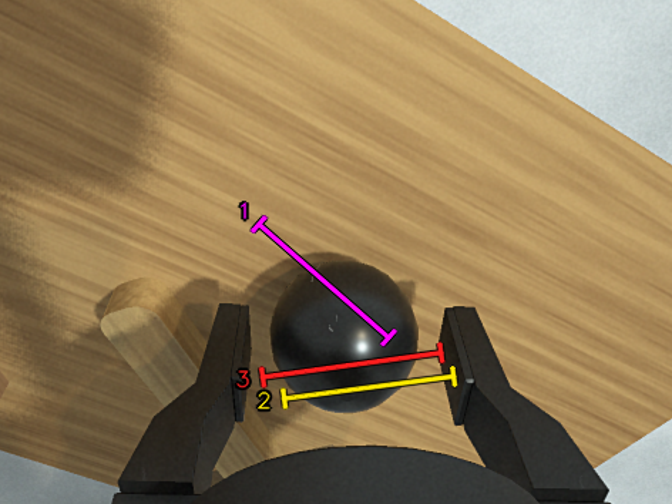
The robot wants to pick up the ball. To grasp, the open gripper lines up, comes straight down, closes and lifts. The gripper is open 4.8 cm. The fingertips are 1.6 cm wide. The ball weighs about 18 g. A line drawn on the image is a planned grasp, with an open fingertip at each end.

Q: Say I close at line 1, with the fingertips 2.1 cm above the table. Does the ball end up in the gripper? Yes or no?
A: No
